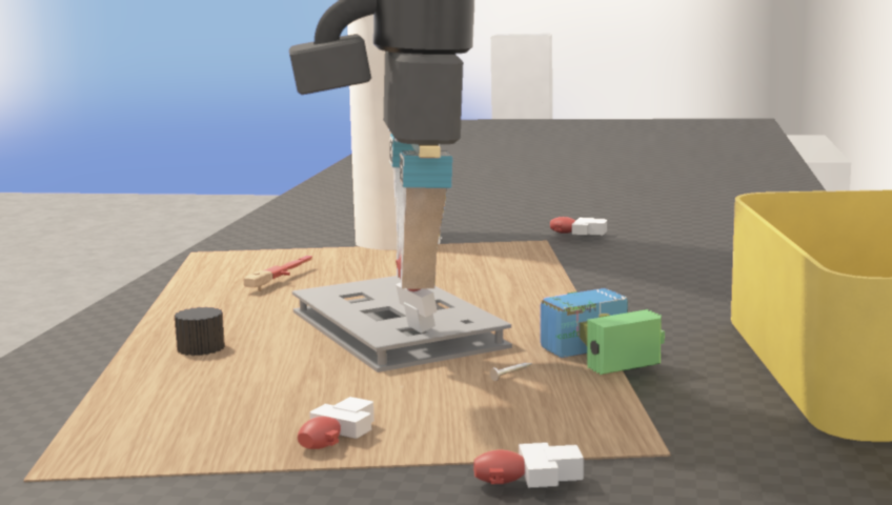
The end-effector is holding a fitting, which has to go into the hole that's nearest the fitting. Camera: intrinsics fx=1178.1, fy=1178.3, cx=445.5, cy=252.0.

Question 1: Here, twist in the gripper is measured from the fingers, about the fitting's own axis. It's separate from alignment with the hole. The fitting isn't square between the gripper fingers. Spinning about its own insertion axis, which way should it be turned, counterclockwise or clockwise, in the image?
clockwise
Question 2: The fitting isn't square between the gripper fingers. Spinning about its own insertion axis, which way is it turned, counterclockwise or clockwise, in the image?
counterclockwise
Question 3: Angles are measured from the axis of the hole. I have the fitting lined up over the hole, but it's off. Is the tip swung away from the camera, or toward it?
Away from the camera.
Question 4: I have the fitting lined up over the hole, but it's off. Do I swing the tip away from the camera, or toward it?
Toward the camera.
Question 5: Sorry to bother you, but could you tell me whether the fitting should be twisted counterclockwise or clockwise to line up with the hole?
Clockwise
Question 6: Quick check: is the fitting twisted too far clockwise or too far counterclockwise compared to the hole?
counterclockwise
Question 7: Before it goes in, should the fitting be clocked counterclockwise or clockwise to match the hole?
clockwise
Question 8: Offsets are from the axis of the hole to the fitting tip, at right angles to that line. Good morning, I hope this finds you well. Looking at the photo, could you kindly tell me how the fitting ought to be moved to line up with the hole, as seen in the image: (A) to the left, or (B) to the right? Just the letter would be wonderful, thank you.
A
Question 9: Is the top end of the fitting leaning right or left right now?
Left
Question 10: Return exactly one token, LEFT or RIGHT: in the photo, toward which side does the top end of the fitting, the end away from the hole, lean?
LEFT
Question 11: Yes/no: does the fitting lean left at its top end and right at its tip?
yes
